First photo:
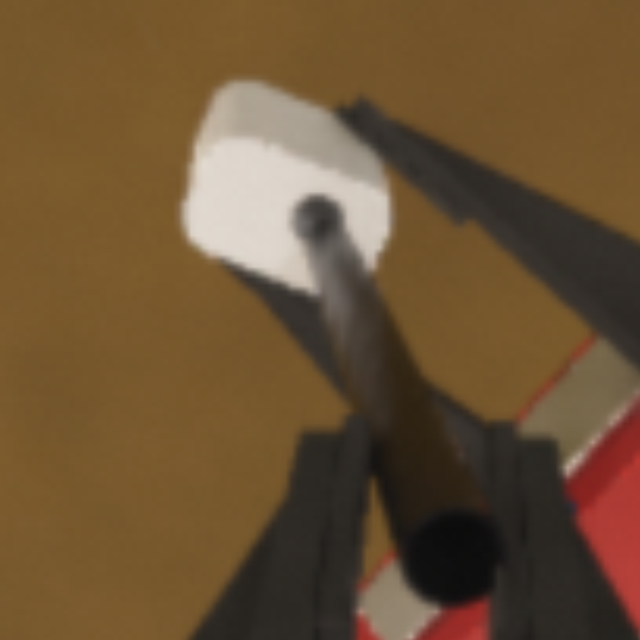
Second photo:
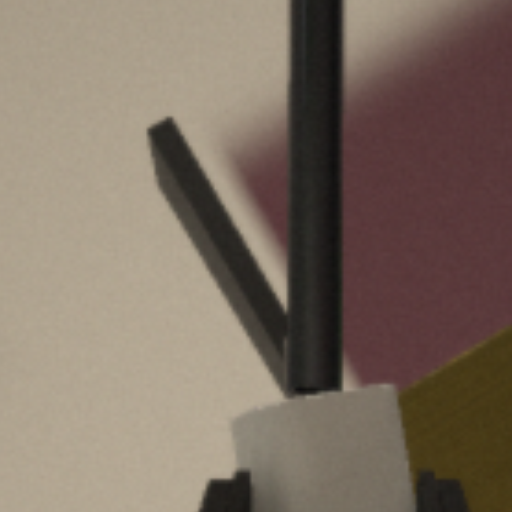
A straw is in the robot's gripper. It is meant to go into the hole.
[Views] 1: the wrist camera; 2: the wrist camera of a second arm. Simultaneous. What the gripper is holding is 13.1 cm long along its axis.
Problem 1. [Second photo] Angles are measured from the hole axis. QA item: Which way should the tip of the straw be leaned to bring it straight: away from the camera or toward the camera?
The tip should be leaned 5.9° away from the camera.
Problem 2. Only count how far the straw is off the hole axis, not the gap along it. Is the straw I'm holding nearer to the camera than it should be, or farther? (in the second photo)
It's nearer than it should be.
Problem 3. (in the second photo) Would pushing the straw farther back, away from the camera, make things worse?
No
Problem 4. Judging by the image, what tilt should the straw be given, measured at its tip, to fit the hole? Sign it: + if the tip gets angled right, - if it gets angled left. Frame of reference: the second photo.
10.0°
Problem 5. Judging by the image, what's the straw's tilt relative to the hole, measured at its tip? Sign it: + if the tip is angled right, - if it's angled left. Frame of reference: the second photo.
-10.0°
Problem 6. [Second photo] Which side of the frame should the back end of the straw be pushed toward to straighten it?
Left
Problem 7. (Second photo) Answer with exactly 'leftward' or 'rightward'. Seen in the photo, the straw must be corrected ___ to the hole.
rightward
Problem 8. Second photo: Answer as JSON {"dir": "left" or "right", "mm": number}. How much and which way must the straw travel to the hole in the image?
{"dir": "right", "mm": 1.6}
